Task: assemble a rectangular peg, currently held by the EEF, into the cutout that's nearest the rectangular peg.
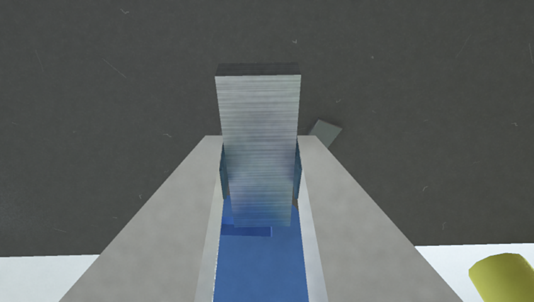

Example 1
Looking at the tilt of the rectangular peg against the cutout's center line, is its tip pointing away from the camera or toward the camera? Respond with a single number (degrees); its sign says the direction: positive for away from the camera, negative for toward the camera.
-2
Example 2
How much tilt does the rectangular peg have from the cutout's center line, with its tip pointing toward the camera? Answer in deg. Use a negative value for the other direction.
2
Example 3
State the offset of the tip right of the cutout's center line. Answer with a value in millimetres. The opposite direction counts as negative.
7
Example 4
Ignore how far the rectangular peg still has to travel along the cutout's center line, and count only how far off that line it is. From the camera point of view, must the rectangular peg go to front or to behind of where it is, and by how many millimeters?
To behind, 4 mm
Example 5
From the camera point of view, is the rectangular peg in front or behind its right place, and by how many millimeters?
In front, 4 mm
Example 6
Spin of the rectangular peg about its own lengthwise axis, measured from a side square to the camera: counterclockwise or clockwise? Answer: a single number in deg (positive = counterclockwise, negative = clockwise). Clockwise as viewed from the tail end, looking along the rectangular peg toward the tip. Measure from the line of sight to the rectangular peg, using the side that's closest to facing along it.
-1
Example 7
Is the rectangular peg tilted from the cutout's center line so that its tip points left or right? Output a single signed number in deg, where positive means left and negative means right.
-5
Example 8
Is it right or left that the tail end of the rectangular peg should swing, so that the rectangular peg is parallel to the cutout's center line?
Right
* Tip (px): (262, 218)
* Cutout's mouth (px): (246, 226)
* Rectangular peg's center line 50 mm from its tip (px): (259, 116)
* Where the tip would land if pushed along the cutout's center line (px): (260, 234)
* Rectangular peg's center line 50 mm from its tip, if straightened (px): (273, 120)
